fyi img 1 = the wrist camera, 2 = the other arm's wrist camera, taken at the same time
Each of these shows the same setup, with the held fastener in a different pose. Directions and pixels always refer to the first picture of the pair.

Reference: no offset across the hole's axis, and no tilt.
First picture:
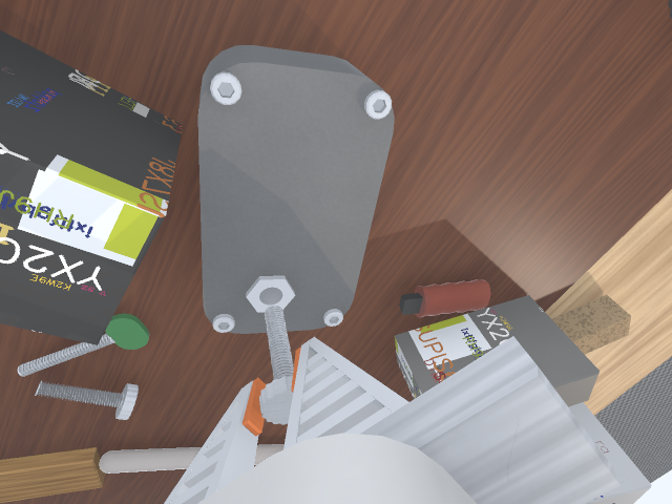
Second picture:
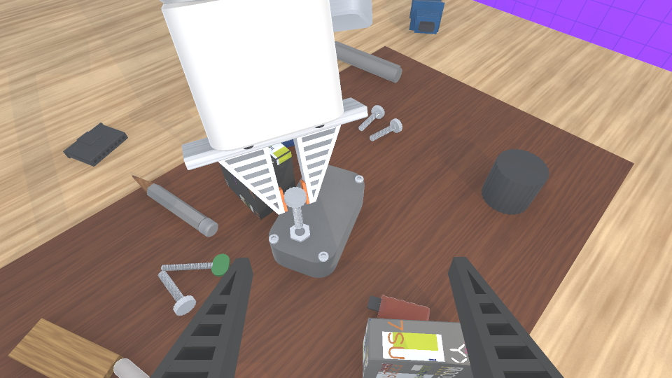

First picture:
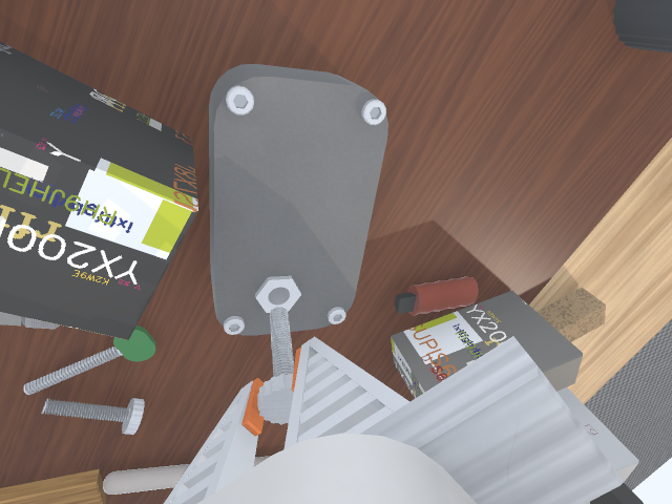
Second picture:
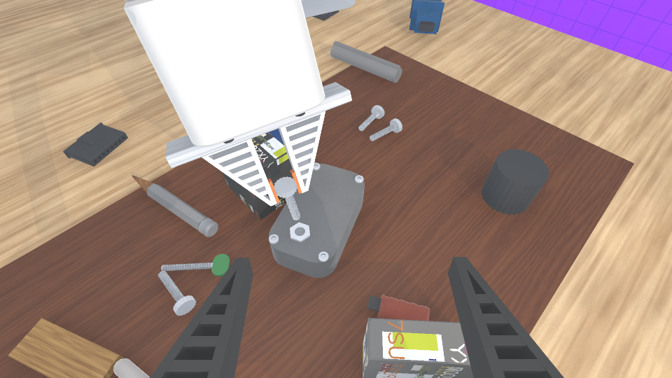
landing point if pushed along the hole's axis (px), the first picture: (271, 290)
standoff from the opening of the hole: 10.8 mm

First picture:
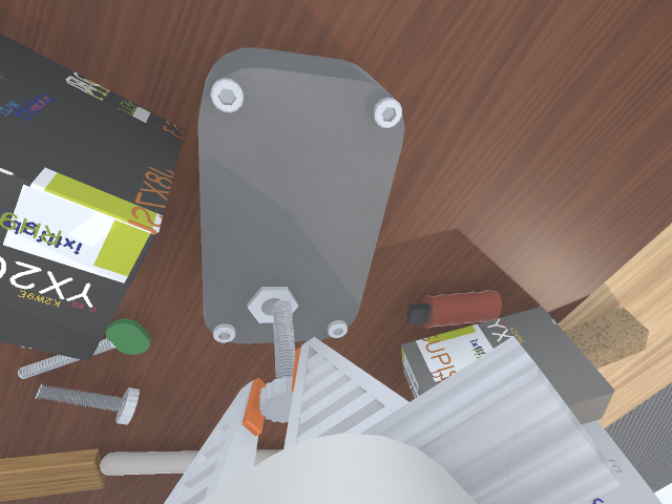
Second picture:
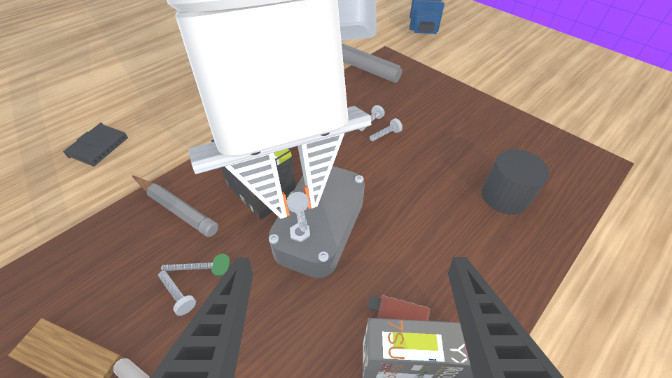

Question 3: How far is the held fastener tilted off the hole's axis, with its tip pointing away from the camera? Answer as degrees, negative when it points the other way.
-2
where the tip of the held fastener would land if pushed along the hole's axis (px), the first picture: (281, 301)
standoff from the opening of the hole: 1.8 mm
